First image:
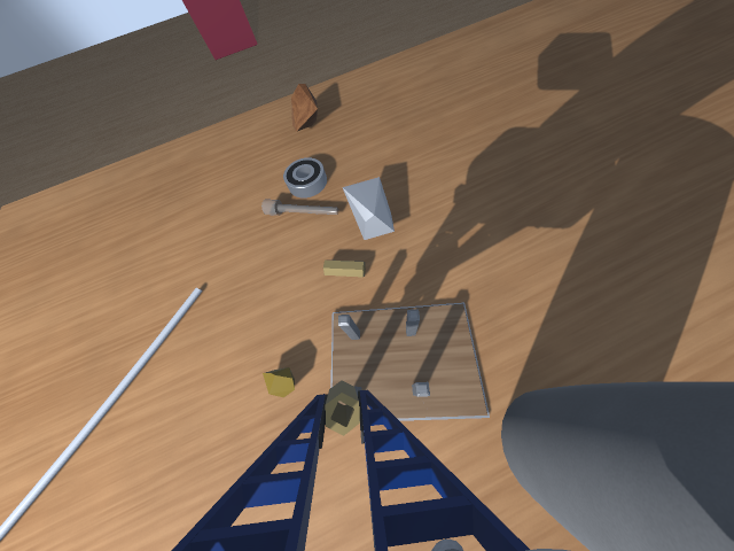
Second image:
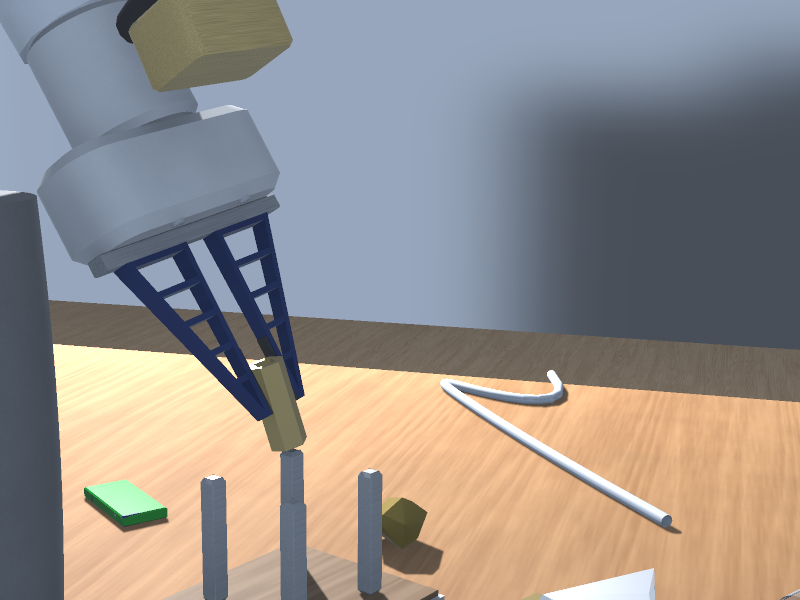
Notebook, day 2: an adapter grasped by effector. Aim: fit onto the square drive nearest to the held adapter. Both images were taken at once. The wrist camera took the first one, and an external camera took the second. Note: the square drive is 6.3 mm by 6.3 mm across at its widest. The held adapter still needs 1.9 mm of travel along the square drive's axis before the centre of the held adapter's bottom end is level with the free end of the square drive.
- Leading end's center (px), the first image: [342, 395]
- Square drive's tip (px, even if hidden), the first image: [343, 392]
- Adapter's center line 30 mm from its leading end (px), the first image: [342, 412]
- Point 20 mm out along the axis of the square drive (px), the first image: [333, 393]
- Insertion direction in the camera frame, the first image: [0.12, 0.43, 0.90]
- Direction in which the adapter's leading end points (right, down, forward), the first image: [-0.10, 0.27, 0.96]
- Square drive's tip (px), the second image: [291, 450]
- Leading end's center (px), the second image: [289, 444]
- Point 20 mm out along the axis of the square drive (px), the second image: [291, 397]
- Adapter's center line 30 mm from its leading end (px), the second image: [266, 369]
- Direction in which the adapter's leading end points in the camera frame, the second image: [0.26, 0.94, 0.23]
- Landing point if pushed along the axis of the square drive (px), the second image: [289, 449]
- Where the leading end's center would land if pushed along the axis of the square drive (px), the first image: [343, 395]

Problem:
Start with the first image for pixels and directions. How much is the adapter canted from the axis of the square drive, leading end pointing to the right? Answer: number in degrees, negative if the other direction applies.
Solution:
-12

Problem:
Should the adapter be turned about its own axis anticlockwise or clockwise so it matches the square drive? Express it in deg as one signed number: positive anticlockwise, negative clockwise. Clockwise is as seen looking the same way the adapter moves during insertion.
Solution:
28

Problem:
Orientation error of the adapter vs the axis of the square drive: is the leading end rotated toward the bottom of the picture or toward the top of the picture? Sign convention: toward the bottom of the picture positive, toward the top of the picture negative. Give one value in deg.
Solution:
-10

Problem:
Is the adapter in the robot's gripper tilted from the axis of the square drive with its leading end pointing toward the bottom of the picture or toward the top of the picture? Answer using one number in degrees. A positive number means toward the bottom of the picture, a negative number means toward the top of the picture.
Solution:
-10

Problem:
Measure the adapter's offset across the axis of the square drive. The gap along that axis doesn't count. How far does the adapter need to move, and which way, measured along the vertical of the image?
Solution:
1 mm toward the top

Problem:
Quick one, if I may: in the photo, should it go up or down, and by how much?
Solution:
Up, 1 mm

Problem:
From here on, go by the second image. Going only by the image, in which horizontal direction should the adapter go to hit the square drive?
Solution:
Rightward

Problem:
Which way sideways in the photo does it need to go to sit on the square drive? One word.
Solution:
right

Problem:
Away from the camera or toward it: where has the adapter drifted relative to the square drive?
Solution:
Away from it

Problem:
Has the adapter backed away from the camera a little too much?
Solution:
Yes
